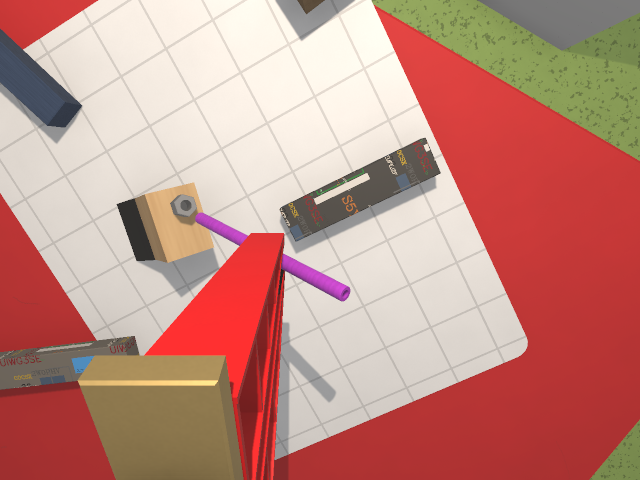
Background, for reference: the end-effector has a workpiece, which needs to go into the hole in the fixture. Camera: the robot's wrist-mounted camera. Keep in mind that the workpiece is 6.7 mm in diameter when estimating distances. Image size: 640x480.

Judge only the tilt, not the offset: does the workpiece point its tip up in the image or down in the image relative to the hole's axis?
Up
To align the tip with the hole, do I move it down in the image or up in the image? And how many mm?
8.7 mm up
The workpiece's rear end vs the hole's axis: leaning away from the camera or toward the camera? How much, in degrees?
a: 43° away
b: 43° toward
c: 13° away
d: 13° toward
c
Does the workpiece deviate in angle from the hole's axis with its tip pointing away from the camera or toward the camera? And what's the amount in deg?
13° toward
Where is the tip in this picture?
[200, 218]
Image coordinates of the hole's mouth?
[186, 205]
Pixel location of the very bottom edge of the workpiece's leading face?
[200, 223]
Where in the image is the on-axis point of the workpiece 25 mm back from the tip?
[226, 231]
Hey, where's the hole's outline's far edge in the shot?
[191, 204]
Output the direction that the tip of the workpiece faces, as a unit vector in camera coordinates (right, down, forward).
[-0.73, -0.32, 0.61]
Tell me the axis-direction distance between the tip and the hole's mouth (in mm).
27.6
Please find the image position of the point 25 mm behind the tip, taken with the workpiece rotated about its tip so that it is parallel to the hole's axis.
[215, 216]
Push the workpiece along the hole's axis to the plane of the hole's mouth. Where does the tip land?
[187, 219]
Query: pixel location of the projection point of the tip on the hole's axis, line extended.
[199, 202]
